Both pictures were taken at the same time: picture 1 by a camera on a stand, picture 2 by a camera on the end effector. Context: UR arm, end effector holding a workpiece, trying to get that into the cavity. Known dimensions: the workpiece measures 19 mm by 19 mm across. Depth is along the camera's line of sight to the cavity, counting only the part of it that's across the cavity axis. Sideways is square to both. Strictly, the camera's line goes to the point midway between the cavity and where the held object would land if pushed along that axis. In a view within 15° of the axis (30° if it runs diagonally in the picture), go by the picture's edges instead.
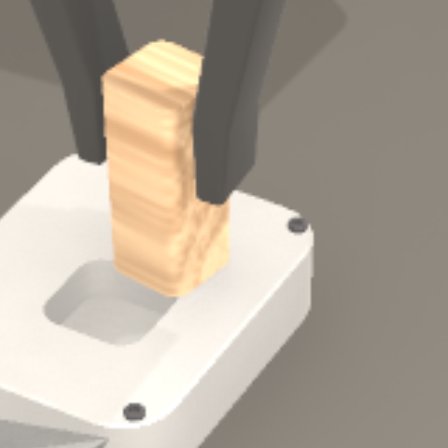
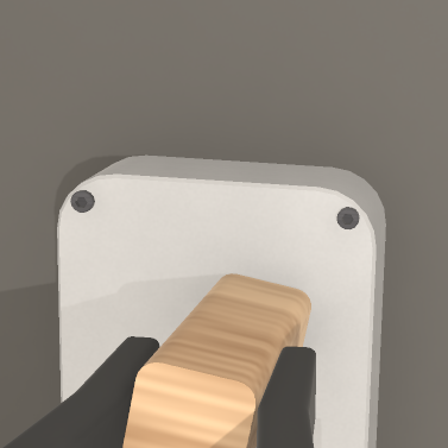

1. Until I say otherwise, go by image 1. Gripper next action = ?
Roll the workpiece 10 degrees counterclockwise, as seen from its back end. Shift the workpiece 12.6 mm left and 12.0 mm closer to the camera. Then slide it straight in.
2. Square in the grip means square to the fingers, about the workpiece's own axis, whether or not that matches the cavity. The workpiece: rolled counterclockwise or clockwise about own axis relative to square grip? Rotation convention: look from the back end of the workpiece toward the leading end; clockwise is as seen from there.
Clockwise
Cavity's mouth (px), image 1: (111, 301)
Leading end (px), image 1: (172, 261)
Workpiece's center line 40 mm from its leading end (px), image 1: (165, 89)
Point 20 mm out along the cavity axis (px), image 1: (107, 219)
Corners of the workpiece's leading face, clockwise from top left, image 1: (106, 265), (166, 222), (237, 256), (177, 302)
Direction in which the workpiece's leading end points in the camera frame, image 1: [0.02, 0.65, 0.76]
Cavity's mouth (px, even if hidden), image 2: (234, 403)
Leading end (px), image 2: (257, 325)
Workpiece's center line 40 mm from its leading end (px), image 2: (194, 418)
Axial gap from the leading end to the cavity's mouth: 0.4 mm
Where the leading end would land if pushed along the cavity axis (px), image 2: (258, 325)
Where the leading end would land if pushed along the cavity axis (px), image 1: (172, 262)
